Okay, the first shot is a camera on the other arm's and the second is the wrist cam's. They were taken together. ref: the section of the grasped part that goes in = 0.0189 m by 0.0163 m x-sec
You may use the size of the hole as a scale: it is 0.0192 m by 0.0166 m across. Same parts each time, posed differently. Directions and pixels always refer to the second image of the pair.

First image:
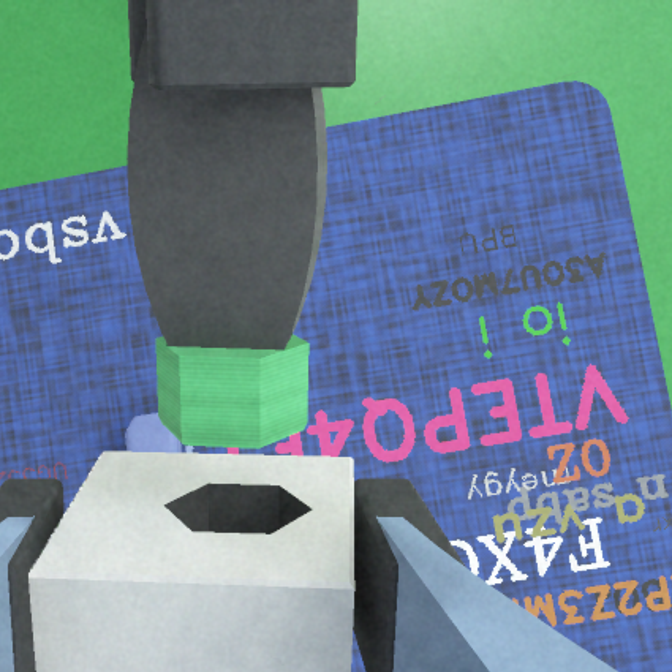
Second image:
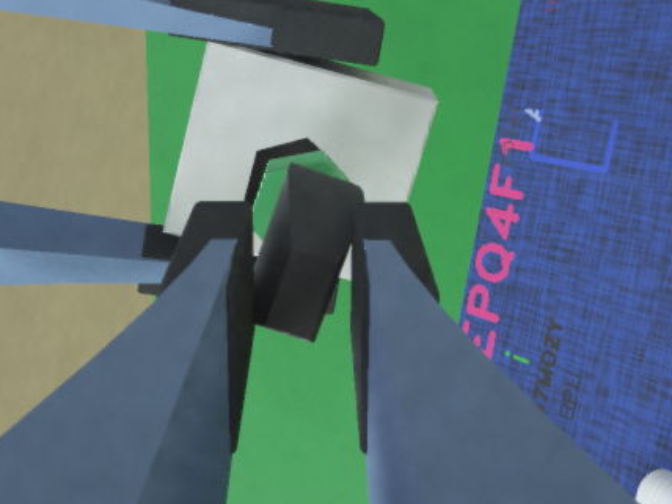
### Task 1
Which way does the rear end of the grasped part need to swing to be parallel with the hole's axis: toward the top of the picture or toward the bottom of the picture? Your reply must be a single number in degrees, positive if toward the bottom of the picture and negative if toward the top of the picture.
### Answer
0

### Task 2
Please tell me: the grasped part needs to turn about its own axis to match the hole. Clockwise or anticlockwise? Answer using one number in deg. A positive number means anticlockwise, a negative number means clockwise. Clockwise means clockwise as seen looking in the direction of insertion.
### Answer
+4

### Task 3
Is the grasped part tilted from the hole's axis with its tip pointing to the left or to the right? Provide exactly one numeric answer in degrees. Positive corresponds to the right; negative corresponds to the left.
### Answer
0

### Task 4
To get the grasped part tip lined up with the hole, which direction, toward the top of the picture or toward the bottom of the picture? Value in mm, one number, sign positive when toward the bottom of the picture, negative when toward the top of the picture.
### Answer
+0.3
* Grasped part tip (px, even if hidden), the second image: [305, 199]
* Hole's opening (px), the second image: [294, 187]

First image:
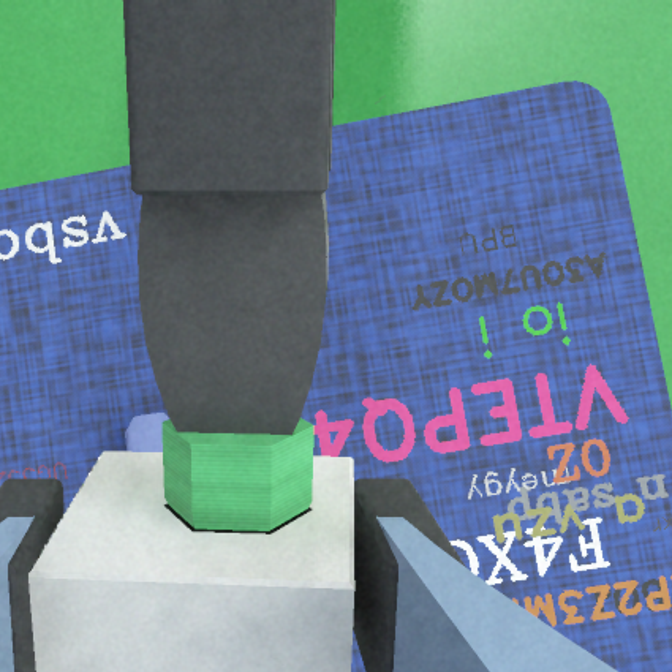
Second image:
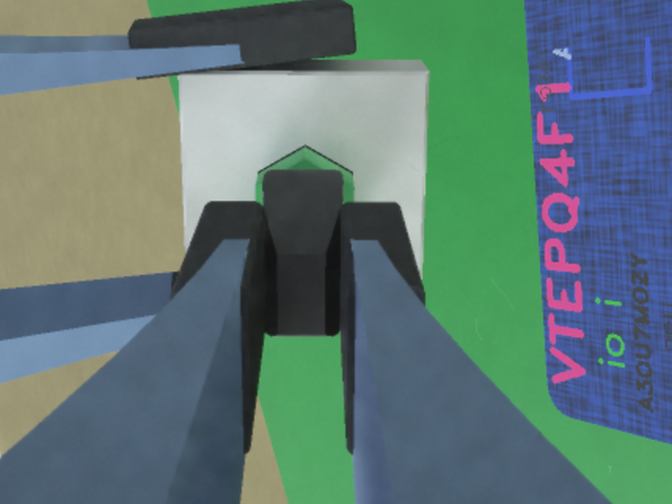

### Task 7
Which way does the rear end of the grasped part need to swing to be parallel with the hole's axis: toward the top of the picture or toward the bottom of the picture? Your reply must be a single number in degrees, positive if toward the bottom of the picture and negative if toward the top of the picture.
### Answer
0

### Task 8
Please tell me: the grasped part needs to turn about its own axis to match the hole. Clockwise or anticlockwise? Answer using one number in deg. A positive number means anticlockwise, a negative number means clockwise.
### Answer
0

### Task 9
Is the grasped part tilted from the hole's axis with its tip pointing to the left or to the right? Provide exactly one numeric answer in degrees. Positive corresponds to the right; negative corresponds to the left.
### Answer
0

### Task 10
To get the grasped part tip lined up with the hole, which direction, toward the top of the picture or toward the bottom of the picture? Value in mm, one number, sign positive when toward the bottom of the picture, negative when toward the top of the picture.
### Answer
0.0
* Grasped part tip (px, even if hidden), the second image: [305, 199]
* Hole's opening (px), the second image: [305, 198]
